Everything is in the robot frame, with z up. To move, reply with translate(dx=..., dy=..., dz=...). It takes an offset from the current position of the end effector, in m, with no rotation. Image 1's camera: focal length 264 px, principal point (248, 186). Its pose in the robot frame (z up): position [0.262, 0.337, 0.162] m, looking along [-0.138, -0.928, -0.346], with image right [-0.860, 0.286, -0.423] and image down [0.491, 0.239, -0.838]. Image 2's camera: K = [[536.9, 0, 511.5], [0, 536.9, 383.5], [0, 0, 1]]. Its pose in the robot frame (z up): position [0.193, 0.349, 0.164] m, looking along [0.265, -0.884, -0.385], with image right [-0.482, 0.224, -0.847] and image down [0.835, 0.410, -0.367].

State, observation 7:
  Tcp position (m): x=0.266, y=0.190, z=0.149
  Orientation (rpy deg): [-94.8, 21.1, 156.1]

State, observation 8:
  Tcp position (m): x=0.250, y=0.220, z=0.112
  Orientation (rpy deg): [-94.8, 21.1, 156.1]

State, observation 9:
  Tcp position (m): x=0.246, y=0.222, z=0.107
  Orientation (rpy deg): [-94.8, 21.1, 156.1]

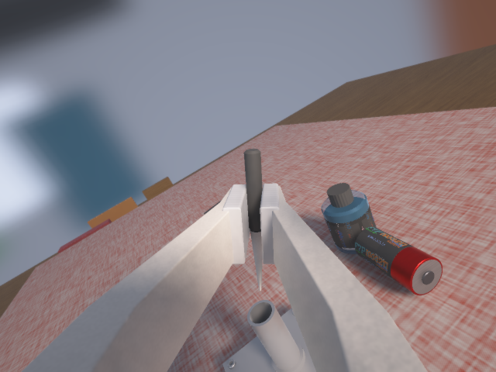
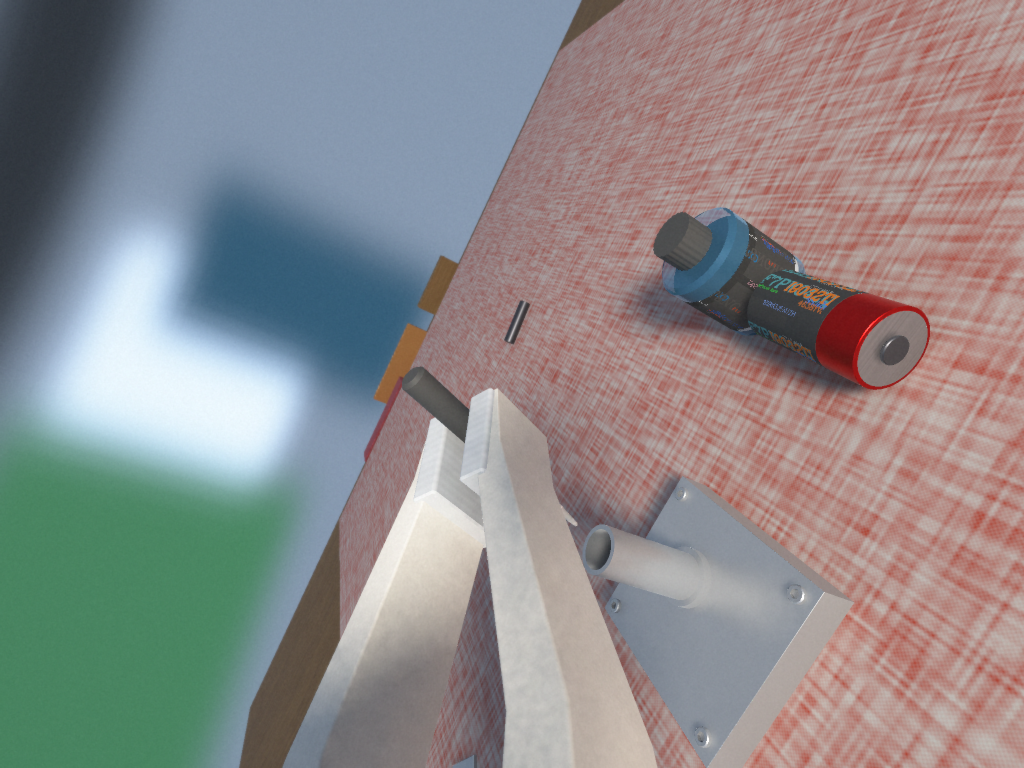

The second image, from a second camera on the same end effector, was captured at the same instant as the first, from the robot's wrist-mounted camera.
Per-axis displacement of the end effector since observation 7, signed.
x=-0.020, y=0.032, z=-0.042
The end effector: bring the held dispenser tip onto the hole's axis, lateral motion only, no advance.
translate(dx=0.006, dy=0.001, dz=0.000)
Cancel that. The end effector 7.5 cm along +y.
translate(dx=0.000, dy=0.075, dz=0.000)
